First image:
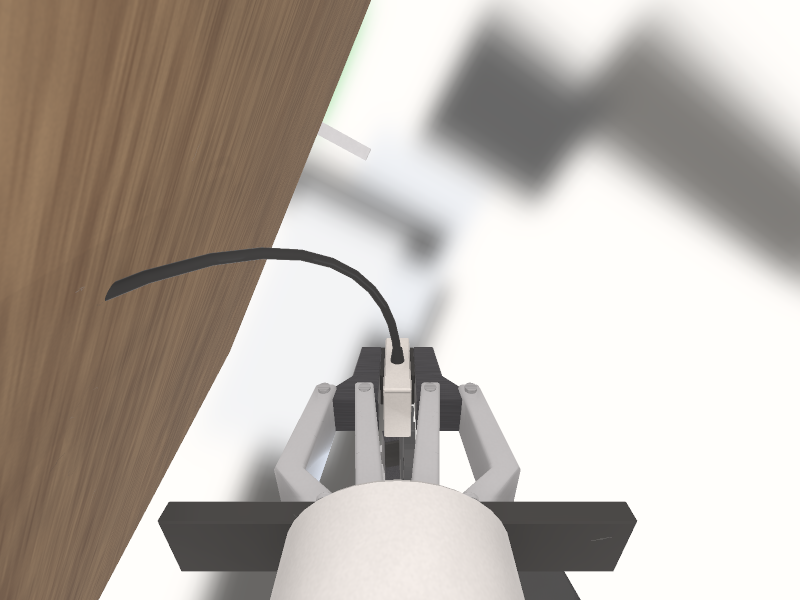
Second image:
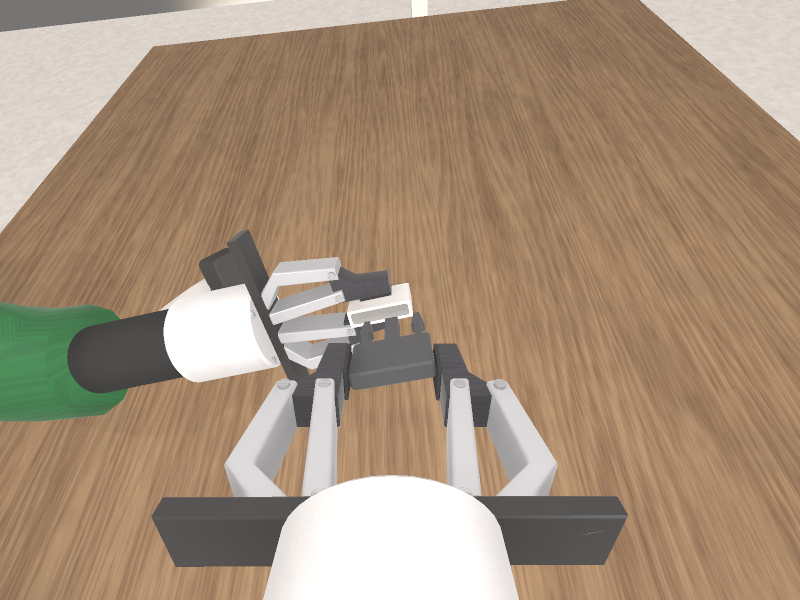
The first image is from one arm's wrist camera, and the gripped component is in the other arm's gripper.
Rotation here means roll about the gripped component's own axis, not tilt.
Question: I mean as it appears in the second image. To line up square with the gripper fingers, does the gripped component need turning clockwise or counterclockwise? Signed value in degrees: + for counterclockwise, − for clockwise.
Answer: -12

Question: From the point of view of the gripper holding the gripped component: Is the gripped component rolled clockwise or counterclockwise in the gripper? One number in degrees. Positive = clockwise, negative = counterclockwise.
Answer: -12

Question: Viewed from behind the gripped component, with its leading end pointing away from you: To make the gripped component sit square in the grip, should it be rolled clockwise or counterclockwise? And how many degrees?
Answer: 12° clockwise
